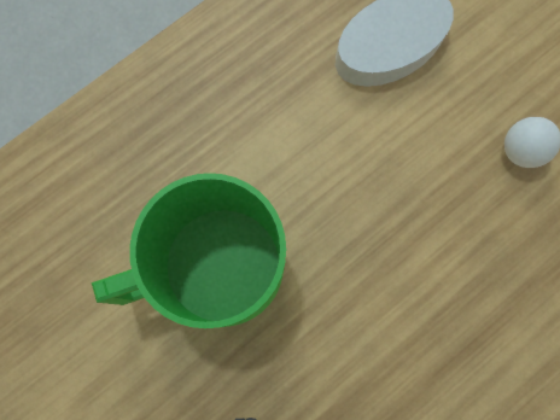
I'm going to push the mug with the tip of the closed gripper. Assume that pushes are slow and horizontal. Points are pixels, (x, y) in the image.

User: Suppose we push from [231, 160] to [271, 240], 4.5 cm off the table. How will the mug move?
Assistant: It slides, and turns clockwise by about 40° (seen from above).
